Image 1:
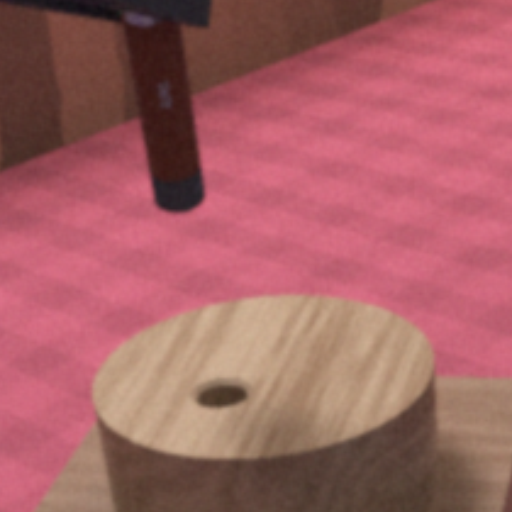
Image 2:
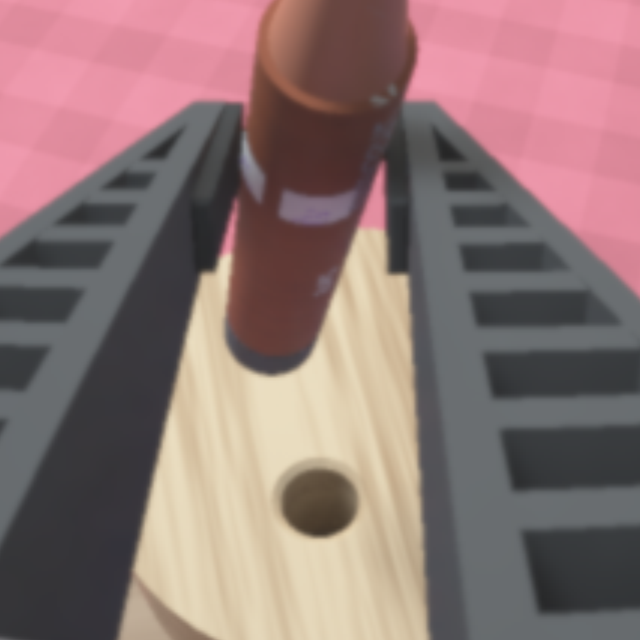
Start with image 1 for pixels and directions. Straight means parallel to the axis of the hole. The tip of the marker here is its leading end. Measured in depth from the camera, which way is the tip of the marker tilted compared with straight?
Away from the camera
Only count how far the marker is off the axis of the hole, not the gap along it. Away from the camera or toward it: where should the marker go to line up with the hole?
Toward it
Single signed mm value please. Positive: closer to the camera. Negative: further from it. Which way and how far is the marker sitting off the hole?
-4.1
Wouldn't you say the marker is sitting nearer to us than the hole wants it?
No
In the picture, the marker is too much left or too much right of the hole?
Too much left
